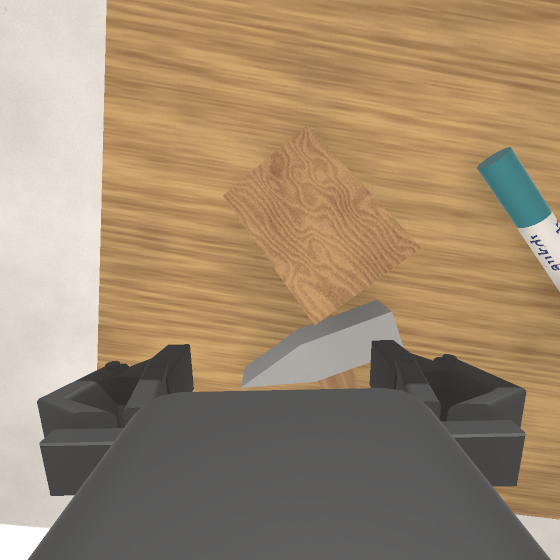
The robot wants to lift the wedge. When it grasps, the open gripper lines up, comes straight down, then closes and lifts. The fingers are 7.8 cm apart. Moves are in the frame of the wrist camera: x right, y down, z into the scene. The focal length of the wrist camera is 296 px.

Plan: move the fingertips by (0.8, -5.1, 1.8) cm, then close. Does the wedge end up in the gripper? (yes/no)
no

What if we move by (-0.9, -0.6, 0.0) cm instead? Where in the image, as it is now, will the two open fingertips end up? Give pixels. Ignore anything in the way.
(171, 354) and (350, 350)

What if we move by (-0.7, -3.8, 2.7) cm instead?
(193, 280) and (341, 277)
